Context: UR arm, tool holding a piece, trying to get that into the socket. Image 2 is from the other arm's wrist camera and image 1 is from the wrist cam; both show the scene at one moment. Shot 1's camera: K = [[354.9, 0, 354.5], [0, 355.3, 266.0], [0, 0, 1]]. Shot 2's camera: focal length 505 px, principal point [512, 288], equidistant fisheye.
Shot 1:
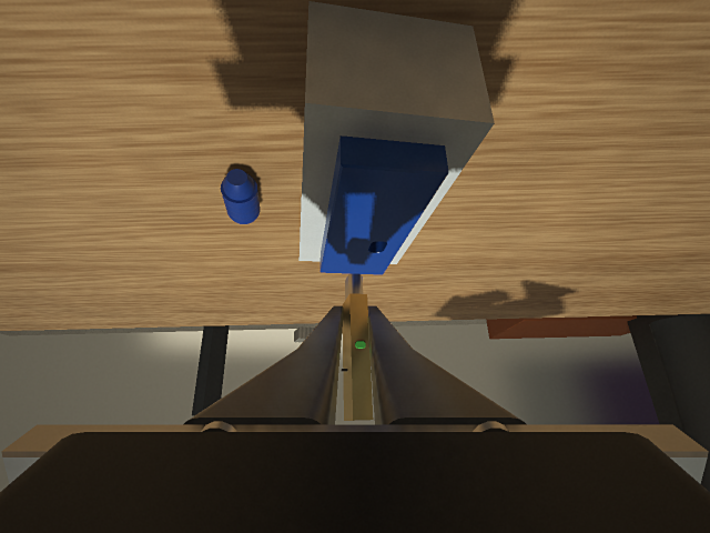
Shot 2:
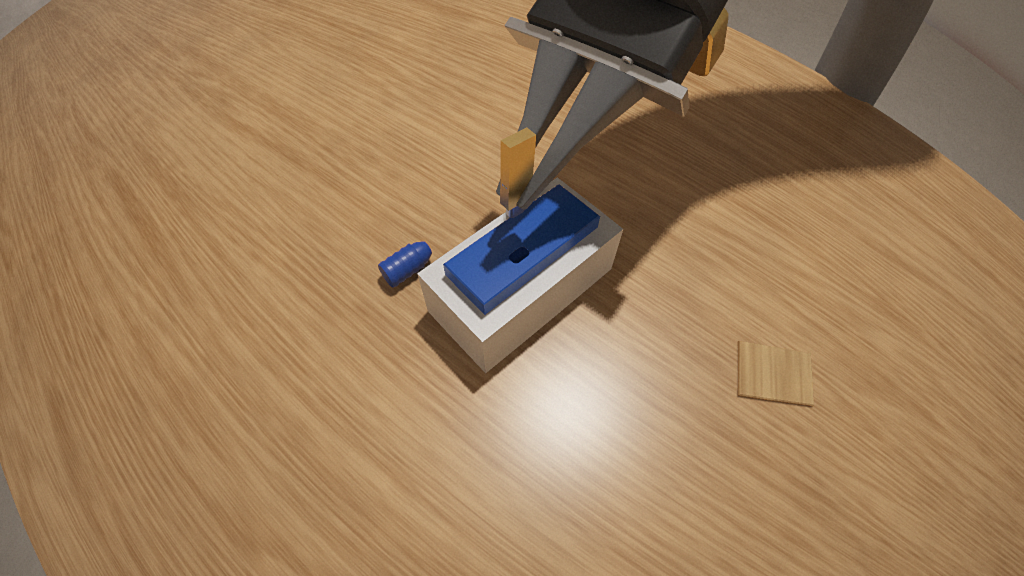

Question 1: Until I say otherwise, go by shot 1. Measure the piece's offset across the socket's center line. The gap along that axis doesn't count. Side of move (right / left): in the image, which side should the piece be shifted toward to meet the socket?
Right
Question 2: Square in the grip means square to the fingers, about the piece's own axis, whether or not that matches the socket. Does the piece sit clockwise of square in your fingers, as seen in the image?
Yes
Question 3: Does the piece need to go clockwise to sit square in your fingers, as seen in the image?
No
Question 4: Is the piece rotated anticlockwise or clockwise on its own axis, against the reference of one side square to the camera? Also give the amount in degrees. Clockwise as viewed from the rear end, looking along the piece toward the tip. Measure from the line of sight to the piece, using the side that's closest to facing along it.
clockwise, 13°
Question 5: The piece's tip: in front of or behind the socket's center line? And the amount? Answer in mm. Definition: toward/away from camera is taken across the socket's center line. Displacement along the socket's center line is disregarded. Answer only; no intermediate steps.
in front, 9.1 mm
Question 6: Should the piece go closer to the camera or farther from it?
Farther
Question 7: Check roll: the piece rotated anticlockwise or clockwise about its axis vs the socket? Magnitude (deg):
clockwise, 4°
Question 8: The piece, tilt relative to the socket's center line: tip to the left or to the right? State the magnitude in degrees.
0°
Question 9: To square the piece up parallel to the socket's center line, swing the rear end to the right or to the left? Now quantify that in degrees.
0°
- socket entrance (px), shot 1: [377, 247]
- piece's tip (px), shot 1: [353, 278]
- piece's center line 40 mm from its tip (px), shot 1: [357, 406]
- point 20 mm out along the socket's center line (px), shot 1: [380, 298]
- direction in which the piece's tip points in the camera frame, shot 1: [-0.03, -0.92, 0.39]
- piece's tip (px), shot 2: [515, 211]
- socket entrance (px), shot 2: [519, 254]
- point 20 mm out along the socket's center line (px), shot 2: [520, 227]
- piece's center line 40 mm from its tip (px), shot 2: [518, 144]
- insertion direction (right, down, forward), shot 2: [-0.01, 0.52, 0.85]
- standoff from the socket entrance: 15.2 mm
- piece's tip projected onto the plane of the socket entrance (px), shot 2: [514, 232]
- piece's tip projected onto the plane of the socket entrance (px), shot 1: [352, 237]
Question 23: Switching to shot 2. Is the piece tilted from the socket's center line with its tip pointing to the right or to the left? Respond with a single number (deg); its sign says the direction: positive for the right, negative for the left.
-1
